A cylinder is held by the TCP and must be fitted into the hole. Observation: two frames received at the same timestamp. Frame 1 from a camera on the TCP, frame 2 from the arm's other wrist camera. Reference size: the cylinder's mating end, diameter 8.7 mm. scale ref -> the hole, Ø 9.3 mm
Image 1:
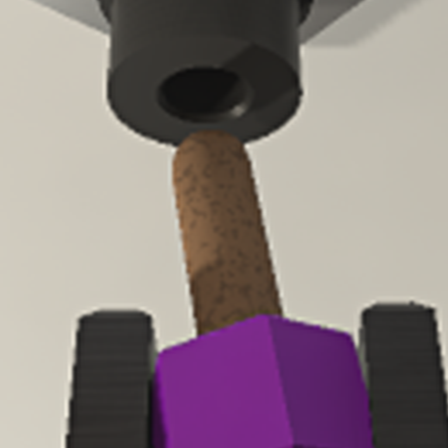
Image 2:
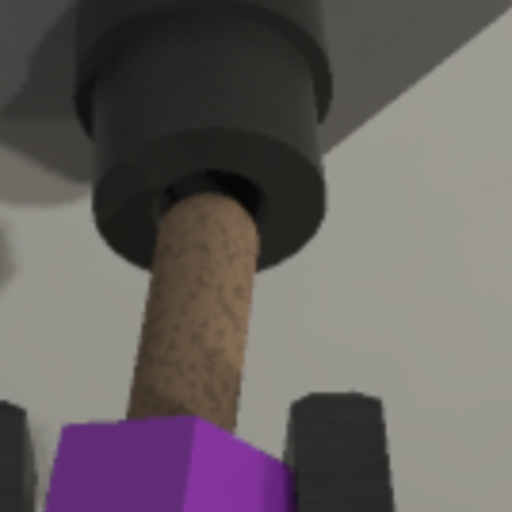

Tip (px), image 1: [205, 137]
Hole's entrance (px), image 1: [204, 96]
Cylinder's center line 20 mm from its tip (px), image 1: [235, 299]
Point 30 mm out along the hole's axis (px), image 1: [201, 358]
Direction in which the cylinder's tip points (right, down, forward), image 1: [-0.18, -0.74, 0.65]
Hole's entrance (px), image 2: [210, 209]
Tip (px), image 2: [213, 205]
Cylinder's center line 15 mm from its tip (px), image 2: [191, 348]
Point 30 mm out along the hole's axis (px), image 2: [226, 501]
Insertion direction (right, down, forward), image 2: [-0.02, -0.68, 0.73]
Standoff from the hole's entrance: 3 mm
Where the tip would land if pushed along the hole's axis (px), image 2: [211, 180]
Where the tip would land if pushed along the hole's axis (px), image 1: [205, 116]
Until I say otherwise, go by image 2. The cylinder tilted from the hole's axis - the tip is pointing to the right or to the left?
Right
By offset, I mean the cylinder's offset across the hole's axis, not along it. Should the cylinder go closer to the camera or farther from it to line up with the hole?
Farther
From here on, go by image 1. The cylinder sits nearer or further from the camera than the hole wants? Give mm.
Further, 4 mm.
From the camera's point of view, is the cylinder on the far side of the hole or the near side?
The far side
